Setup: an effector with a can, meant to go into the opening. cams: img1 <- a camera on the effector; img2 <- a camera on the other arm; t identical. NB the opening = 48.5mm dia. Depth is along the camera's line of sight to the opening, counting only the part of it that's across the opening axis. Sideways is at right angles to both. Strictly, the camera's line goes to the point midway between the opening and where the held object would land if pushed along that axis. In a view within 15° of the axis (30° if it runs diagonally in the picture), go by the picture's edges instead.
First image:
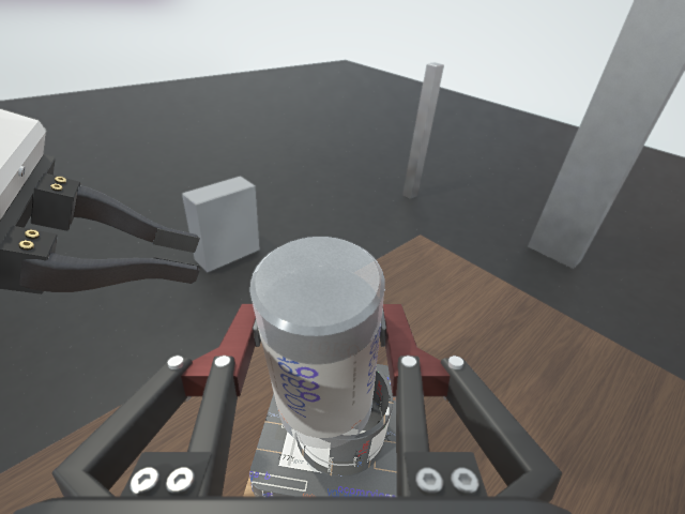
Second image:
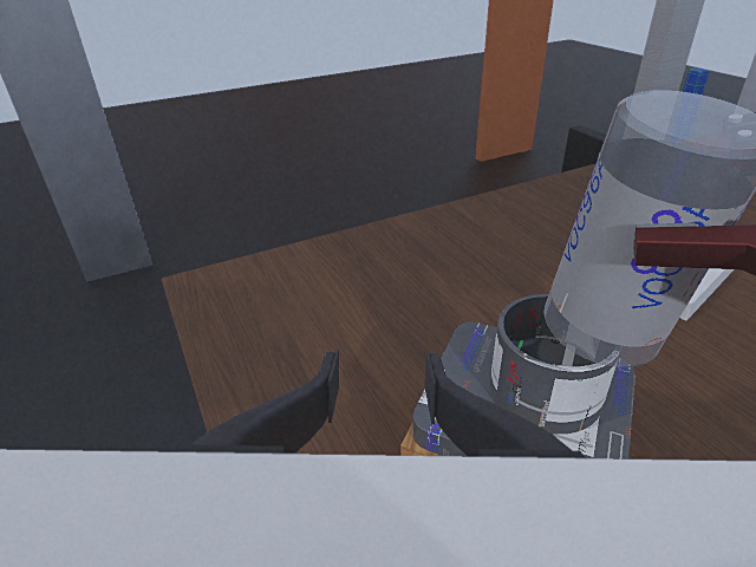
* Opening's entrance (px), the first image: (344, 392)
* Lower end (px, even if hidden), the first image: (325, 401)
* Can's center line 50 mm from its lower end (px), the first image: (321, 343)
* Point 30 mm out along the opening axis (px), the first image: (349, 357)
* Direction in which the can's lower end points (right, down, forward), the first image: [0.00, 0.73, 0.68]
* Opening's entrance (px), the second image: (558, 328)
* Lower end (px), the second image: (599, 327)
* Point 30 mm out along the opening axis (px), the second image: (570, 273)
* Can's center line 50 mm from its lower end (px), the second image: (647, 226)
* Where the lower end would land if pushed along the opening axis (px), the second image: (593, 350)
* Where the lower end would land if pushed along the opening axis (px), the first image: (324, 416)
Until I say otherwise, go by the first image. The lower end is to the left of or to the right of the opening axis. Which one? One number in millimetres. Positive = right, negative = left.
-9.6
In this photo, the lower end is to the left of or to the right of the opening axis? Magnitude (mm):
Left, 9.6 mm
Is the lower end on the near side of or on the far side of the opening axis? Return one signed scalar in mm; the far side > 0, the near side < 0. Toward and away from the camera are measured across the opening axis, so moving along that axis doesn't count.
-15.2
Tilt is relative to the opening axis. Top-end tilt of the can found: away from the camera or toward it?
The top end is tilted 7° toward the camera.
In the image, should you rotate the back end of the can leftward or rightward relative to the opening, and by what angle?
Rightward, 4°
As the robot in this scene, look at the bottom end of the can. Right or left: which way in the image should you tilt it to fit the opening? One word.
left
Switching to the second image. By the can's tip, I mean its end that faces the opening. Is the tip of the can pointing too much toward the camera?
No
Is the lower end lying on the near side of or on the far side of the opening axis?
Near side
